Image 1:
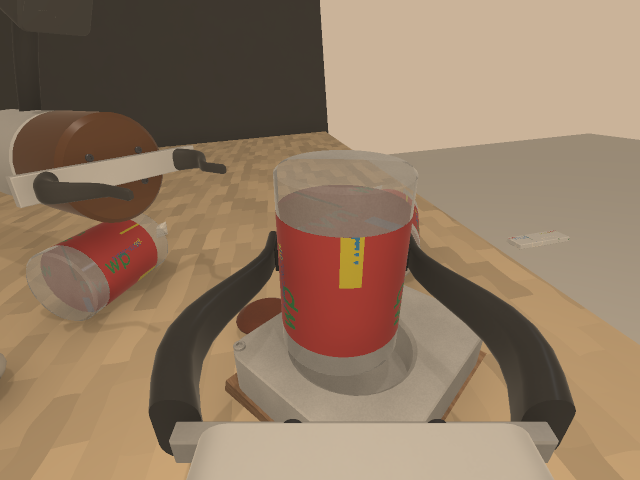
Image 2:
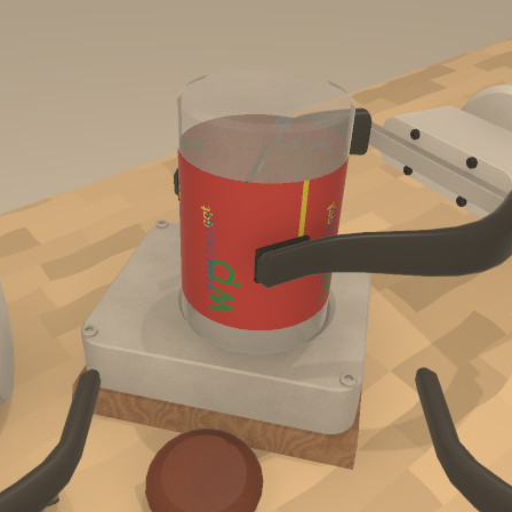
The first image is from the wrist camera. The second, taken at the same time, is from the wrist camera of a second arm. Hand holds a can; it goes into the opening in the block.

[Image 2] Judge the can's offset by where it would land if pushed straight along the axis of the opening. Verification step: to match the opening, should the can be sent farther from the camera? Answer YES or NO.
YES
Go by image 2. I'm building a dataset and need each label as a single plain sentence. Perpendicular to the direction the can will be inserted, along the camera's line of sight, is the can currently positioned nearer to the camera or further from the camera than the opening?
It is positioned nearer to the camera.
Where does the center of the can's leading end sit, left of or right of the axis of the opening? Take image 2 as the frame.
left
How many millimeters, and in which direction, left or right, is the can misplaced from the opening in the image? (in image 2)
1 mm, left
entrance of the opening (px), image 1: [351, 340]
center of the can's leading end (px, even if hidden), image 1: [339, 333]
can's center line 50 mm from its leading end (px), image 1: [341, 254]
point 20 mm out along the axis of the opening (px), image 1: [353, 311]
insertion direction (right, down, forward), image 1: [0.00, 0.89, 0.46]
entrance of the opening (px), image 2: [256, 297]
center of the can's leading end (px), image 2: [254, 308]
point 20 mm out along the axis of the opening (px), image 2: [259, 259]
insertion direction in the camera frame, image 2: [-0.03, 0.84, 0.55]
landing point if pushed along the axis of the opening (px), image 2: [254, 308]
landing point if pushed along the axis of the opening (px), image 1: [339, 333]
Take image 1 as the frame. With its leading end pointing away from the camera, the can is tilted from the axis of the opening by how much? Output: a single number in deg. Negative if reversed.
0
